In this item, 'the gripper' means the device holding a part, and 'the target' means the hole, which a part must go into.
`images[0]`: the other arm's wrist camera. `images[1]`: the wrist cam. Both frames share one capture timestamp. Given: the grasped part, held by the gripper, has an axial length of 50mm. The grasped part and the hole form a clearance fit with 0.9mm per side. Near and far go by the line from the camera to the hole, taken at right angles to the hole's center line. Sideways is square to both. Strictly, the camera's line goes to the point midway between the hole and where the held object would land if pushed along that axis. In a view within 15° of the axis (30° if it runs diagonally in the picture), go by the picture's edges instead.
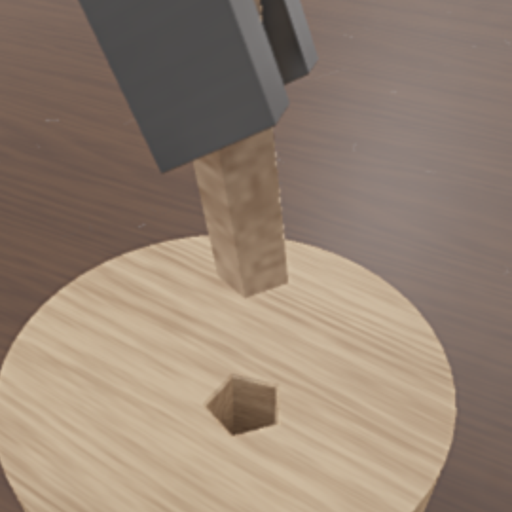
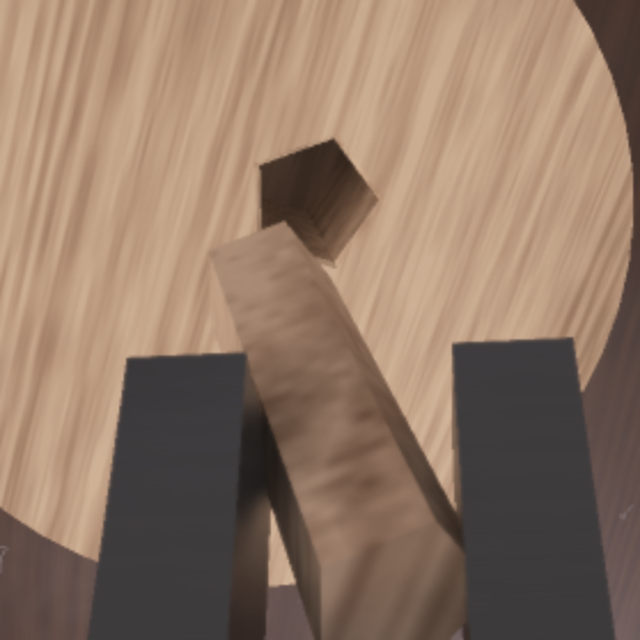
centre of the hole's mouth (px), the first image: (244, 404)
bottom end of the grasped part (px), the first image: (255, 271)
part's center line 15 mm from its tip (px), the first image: (244, 198)
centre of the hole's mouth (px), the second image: (315, 203)
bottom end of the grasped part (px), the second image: (264, 283)
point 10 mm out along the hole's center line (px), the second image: (328, 227)
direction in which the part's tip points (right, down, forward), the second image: [-0.26, -0.55, 0.79]
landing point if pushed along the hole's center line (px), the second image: (238, 212)
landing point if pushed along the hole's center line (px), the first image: (254, 370)

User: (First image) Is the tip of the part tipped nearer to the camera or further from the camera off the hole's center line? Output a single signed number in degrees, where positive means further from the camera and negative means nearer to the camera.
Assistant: 1

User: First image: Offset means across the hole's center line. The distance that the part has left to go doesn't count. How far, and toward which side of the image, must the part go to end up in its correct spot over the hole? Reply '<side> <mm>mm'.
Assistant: left 1.9mm

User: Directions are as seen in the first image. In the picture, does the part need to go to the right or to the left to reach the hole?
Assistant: It needs to go to the left.

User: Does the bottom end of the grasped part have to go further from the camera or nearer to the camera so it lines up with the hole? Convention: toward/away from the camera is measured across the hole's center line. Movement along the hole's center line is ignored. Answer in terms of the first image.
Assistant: nearer
